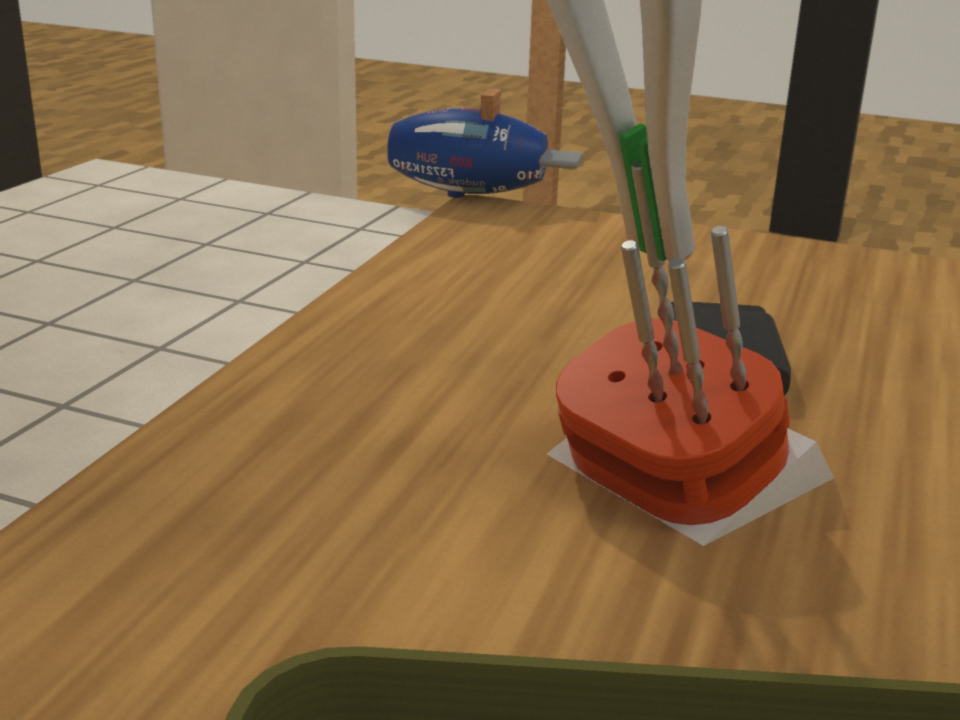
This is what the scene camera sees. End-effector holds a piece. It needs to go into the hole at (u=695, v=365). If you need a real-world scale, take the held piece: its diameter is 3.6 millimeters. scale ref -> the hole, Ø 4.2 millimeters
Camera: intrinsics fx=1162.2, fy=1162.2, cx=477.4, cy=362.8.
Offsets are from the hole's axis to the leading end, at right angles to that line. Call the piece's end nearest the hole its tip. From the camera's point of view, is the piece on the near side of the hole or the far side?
The near side.
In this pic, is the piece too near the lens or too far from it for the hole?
Too near
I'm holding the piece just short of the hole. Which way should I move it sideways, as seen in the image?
Right.
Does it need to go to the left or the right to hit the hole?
right
